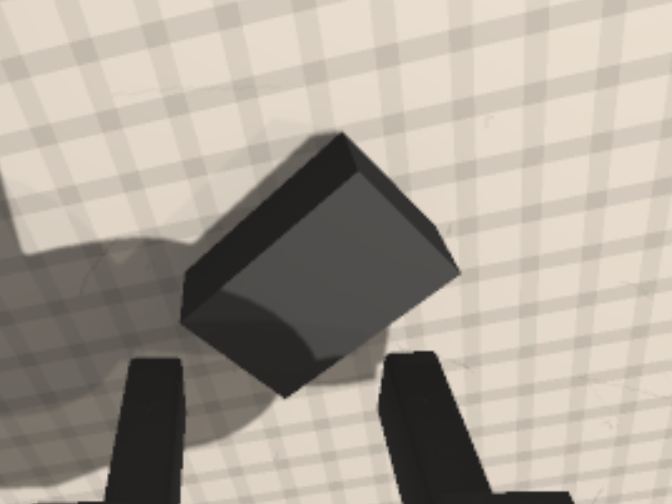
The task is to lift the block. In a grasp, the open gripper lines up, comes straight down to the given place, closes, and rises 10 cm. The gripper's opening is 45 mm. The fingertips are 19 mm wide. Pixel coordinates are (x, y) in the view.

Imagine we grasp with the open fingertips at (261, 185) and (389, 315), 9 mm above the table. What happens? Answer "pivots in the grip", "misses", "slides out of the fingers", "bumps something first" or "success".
success
